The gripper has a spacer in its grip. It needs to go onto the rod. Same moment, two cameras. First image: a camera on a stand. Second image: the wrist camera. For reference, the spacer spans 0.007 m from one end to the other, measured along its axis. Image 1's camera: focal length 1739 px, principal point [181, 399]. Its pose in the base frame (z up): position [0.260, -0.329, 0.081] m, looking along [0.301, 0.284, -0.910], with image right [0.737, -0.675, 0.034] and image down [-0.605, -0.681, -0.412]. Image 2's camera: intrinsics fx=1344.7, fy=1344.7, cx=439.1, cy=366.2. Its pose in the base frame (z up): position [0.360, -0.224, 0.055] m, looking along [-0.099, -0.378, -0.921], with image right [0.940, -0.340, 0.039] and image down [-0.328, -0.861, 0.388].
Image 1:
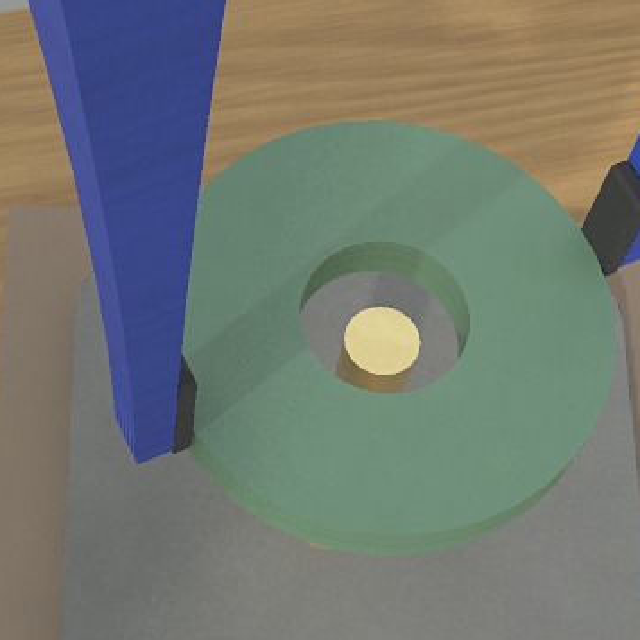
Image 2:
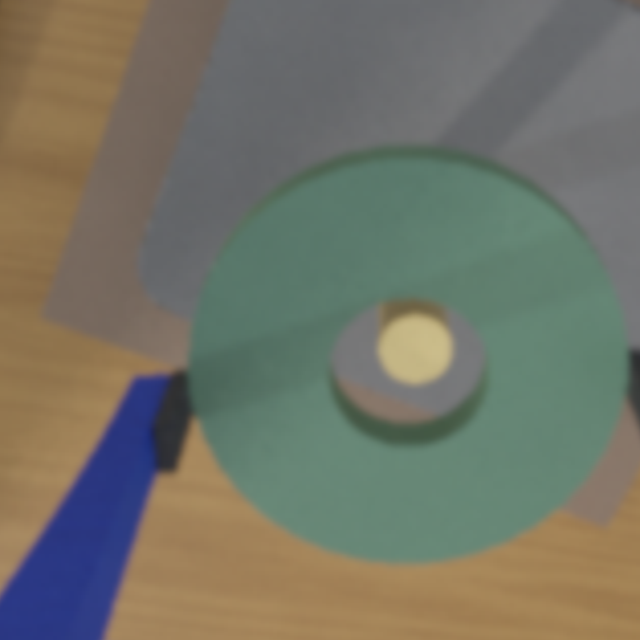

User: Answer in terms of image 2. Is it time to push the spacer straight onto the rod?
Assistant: Yes. It's lined up and straight, so guide it straight on.
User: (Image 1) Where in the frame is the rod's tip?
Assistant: [382, 340]
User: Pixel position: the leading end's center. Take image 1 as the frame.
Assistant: [376, 343]
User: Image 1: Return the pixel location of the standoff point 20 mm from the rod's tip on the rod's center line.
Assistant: [409, 255]
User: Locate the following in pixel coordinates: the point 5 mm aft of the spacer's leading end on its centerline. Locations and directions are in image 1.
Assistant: [382, 324]
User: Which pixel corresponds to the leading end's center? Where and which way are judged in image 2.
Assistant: [408, 351]
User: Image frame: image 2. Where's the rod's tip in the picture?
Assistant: [415, 349]
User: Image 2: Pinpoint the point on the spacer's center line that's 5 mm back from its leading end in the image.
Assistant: [409, 368]
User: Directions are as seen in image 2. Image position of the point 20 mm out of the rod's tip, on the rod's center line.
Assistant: [419, 419]
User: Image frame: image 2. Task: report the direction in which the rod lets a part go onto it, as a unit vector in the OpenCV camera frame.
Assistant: [-0.04, -0.39, 0.92]
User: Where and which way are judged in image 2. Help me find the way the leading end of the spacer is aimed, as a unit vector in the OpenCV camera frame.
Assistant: [-0.04, -0.39, 0.92]
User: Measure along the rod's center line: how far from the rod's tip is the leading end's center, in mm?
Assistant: 0.2 mm
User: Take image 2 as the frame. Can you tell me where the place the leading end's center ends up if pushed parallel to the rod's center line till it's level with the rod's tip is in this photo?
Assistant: [408, 351]
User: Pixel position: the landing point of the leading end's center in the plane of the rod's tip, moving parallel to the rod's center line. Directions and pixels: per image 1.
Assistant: [376, 344]
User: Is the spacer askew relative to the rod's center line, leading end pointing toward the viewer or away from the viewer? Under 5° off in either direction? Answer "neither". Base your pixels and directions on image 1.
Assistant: neither
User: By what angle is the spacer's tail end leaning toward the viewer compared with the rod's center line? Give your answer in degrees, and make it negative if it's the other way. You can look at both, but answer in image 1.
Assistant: 0
